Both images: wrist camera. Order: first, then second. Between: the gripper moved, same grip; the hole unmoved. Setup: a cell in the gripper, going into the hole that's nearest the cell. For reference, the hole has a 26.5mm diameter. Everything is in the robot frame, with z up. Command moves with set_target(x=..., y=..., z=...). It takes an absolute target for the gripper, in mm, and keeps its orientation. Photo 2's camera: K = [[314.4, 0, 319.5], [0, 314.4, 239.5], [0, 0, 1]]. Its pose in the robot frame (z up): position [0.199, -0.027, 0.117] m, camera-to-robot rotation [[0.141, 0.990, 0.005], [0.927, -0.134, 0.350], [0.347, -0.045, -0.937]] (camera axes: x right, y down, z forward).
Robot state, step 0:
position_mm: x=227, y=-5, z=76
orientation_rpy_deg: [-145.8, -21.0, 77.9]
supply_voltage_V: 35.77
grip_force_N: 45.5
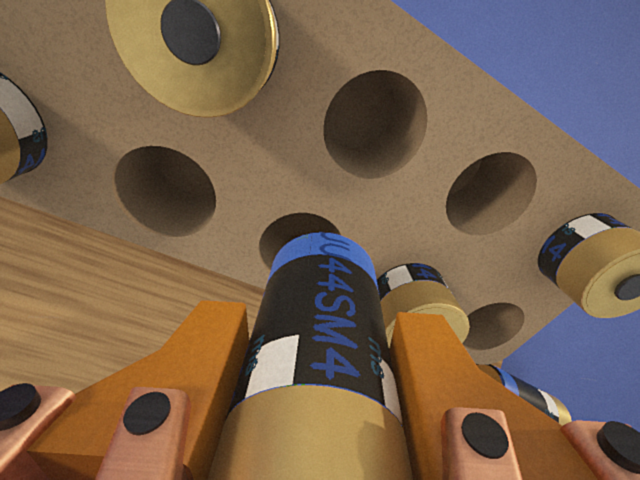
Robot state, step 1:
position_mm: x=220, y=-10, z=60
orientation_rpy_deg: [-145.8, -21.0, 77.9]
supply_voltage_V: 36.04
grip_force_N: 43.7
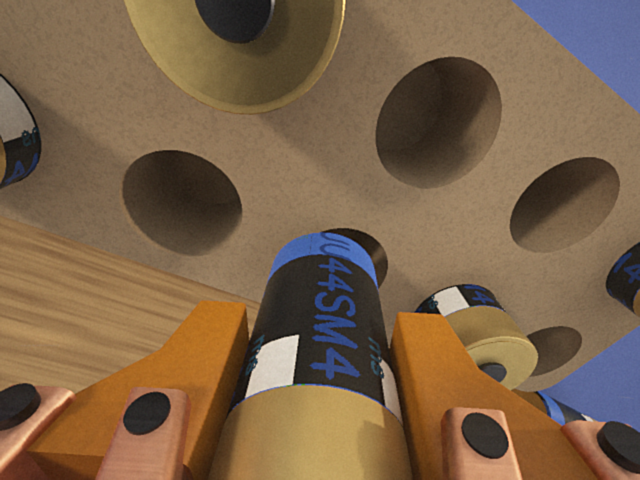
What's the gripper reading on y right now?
-10
